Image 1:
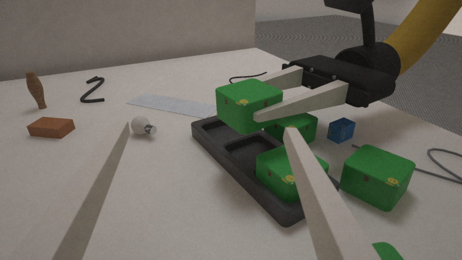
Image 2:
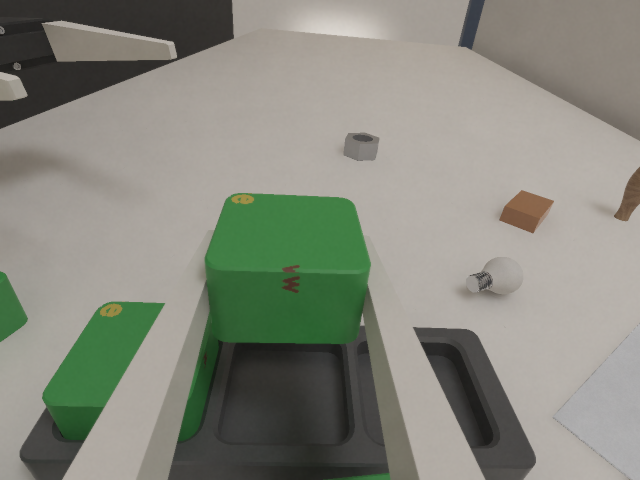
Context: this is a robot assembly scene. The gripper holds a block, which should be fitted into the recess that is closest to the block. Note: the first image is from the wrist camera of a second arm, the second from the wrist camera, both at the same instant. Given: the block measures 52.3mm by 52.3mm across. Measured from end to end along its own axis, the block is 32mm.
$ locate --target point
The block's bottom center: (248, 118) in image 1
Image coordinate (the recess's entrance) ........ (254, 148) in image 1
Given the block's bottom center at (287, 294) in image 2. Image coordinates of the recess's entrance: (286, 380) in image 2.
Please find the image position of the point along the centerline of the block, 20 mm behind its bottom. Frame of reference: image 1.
(248, 101)

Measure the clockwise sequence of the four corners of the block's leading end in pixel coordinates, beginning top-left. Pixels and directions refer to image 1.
(215, 116), (253, 104), (282, 120), (242, 136)

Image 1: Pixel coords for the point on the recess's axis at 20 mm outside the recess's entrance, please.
(254, 133)

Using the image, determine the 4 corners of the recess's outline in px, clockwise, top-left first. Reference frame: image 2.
(236, 333), (341, 336), (351, 441), (214, 439)

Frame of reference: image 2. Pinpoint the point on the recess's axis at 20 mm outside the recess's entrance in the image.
(288, 351)

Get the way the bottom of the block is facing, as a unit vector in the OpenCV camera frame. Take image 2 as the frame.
[-0.07, 0.84, 0.53]

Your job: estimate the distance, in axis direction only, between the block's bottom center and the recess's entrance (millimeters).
42.4 mm

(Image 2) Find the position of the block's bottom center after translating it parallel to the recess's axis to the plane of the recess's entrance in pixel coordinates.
(285, 362)

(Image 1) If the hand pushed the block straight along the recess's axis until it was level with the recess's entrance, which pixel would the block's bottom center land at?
(247, 151)

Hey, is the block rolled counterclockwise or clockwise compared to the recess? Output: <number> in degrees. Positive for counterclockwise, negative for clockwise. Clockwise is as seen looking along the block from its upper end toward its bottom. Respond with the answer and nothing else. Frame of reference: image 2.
1

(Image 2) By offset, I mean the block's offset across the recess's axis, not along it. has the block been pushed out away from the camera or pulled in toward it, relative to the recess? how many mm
pushed out away from the camera, 9.7 mm

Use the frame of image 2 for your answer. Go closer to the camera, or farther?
Closer.

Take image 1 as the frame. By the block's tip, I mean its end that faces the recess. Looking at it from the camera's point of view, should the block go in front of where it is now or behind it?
behind

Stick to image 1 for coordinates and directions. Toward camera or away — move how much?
6.6 mm away from the camera.
